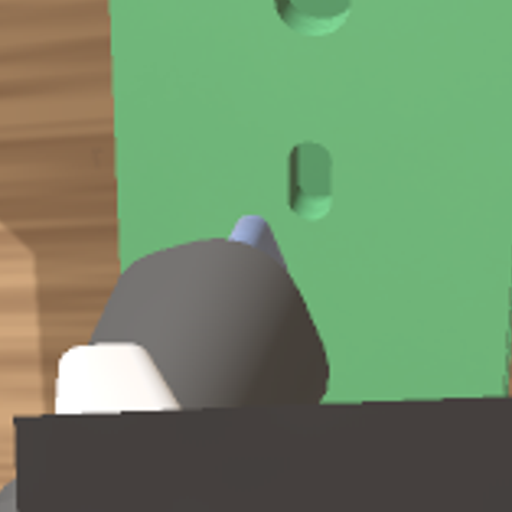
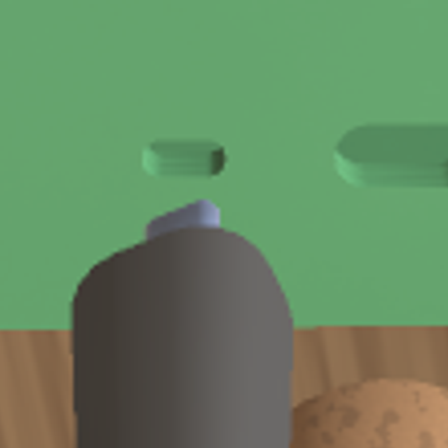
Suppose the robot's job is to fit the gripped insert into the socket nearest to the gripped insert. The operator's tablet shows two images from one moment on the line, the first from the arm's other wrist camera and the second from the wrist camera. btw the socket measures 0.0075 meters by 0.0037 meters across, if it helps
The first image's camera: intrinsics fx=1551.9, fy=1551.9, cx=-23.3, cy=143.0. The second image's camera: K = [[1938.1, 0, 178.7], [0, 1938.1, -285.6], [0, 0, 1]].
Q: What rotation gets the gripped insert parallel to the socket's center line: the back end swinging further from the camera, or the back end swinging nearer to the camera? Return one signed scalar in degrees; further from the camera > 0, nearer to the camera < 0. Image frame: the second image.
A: 1
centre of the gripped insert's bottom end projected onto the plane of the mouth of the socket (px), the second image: [183, 144]
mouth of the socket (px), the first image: [309, 181]
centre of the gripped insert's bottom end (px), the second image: [182, 222]
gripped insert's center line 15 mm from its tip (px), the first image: [217, 341]

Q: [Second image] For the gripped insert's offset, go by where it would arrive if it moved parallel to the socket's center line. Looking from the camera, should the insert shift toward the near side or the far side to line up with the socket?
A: Far side

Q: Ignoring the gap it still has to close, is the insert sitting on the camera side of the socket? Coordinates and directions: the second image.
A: Yes
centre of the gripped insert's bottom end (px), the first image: [263, 249]
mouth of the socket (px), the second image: [183, 158]
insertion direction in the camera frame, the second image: [0.01, -0.27, 0.96]
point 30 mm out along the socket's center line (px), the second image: [179, 354]
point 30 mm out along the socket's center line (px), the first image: [237, 358]

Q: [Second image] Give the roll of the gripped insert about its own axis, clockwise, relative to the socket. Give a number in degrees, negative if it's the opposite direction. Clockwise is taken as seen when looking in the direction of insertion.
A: -23
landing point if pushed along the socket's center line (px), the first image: [293, 179]

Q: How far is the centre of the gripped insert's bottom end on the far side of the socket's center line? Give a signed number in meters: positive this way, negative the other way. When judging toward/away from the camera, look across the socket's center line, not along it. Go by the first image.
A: 0.000
